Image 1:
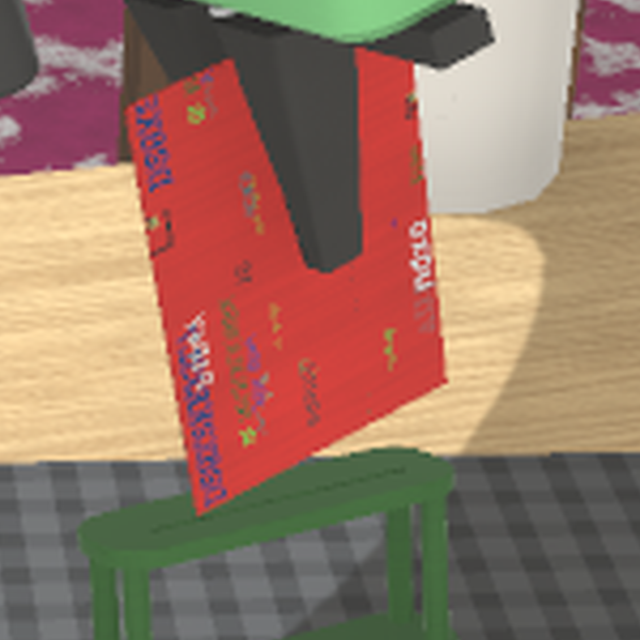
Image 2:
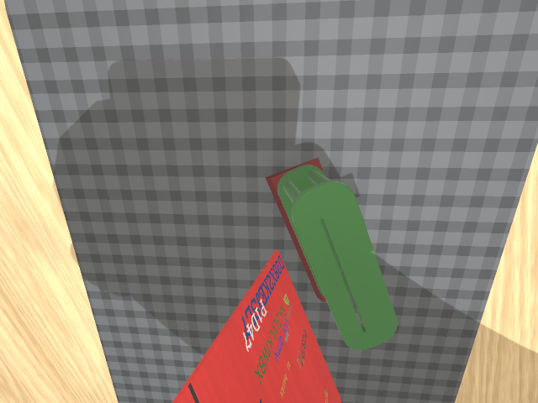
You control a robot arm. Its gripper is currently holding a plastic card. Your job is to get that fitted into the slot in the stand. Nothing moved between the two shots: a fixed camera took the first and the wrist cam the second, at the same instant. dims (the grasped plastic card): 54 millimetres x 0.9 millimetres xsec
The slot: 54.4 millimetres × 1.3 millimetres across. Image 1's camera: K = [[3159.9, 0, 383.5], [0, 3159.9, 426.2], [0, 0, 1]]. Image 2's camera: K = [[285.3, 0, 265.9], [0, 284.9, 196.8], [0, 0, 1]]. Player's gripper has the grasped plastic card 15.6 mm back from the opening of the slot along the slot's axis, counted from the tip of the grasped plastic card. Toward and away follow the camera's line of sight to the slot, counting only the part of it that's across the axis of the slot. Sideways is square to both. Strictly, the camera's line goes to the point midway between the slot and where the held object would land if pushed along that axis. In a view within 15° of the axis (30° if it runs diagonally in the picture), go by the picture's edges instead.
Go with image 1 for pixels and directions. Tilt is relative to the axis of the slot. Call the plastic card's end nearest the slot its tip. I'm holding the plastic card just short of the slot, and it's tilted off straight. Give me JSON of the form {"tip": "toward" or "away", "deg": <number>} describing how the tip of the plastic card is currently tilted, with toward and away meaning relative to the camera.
{"tip": "away", "deg": 21}

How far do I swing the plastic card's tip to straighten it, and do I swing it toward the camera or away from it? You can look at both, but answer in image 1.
21°, toward the camera

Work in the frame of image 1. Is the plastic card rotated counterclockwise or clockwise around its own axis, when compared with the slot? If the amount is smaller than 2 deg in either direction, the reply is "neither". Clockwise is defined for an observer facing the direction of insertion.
neither

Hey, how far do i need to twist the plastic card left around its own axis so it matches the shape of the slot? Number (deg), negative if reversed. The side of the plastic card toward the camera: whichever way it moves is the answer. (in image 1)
+1

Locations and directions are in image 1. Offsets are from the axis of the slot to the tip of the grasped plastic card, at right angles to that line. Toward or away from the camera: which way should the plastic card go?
Away from the camera

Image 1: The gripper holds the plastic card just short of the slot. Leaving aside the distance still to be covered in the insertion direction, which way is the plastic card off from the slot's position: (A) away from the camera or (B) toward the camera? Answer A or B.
B
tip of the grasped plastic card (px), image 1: (324, 447)
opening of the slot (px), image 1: (281, 499)
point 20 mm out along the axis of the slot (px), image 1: (276, 396)
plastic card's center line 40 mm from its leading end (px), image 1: (298, 269)
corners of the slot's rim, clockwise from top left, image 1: (155, 528), (397, 469), (401, 471), (158, 530)
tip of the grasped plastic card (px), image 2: (308, 324)
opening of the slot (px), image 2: (344, 279)
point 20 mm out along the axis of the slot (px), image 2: (368, 314)
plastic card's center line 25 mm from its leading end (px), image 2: (298, 382)
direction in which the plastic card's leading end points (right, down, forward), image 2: [0.24, -0.14, 0.96]
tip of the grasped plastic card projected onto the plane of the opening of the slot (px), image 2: (298, 295)
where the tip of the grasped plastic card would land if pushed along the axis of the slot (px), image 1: (327, 529)
